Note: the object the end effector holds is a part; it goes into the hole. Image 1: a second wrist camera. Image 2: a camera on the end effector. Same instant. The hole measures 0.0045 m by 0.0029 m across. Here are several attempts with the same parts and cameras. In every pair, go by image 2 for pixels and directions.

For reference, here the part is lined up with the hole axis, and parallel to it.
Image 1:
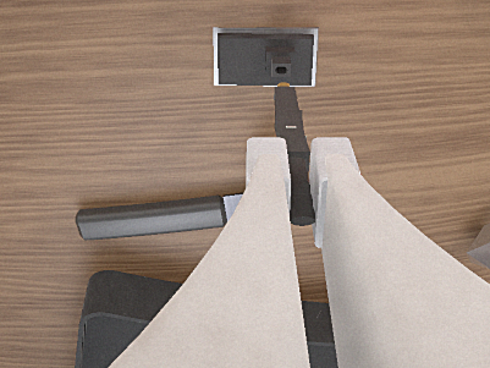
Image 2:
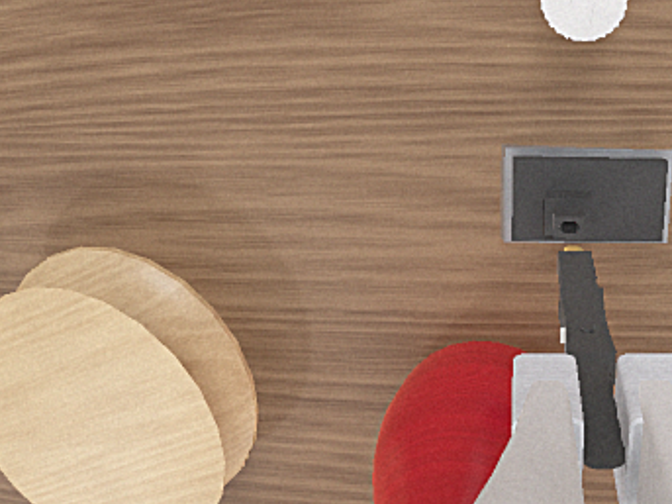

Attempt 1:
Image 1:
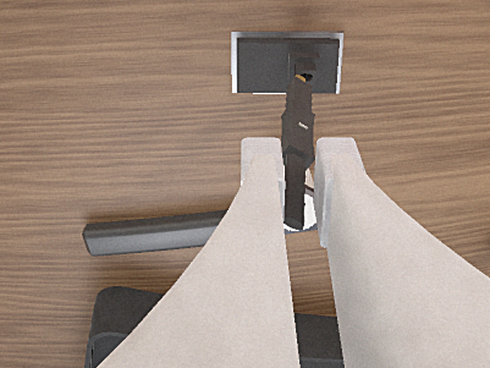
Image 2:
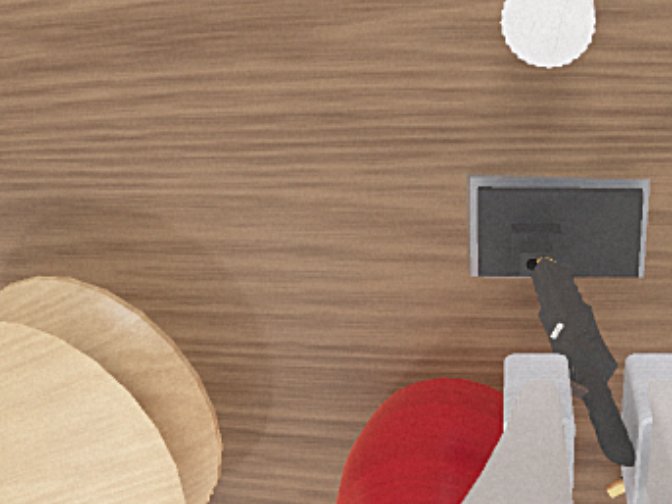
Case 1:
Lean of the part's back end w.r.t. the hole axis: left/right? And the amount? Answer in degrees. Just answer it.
6° right
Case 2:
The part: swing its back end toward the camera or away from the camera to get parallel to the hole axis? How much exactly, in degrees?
2° away
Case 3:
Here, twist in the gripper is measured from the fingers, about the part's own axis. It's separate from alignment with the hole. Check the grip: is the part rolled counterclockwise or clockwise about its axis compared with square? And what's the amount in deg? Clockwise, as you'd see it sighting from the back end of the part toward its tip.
31° clockwise
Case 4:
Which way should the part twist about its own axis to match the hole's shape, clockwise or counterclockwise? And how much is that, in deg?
31° counterclockwise
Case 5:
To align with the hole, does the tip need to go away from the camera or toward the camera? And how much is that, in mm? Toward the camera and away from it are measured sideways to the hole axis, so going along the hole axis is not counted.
0 mm
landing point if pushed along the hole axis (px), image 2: x=546, y=262

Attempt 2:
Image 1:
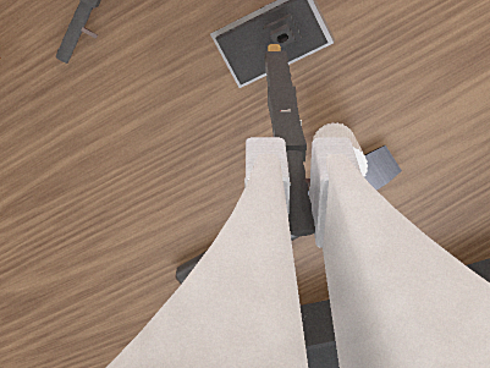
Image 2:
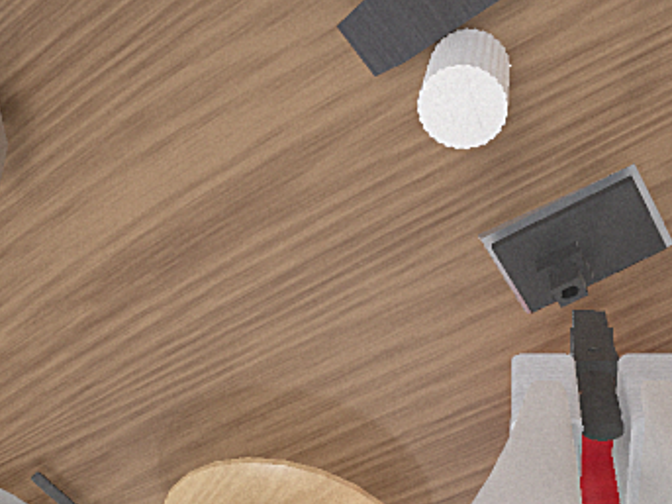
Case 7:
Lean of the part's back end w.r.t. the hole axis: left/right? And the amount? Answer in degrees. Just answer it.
2° left
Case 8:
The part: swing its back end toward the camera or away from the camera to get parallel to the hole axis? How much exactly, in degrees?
22° away
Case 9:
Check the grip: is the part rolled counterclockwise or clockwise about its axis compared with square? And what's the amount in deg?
0°
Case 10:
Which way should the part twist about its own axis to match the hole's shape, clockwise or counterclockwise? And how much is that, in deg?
28° counterclockwise
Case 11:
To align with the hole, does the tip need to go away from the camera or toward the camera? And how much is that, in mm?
0 mm
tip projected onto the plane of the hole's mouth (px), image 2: x=581, y=289
